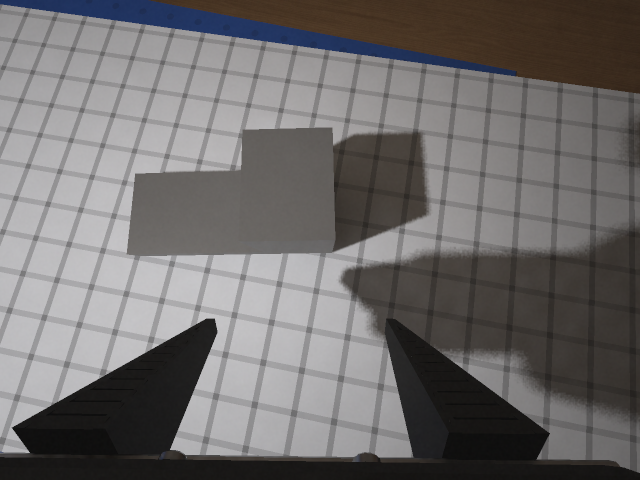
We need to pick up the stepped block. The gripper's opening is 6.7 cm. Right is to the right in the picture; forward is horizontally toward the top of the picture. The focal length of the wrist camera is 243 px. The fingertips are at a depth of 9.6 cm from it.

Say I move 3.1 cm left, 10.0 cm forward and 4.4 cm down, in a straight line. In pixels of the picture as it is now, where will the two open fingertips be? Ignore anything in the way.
[208, 150] and [312, 149]

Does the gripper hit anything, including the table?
Yes.

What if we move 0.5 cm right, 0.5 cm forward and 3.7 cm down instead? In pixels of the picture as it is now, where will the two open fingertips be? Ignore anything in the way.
[256, 302] and [378, 302]

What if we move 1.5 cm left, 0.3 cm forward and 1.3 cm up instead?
[158, 323] and [350, 323]
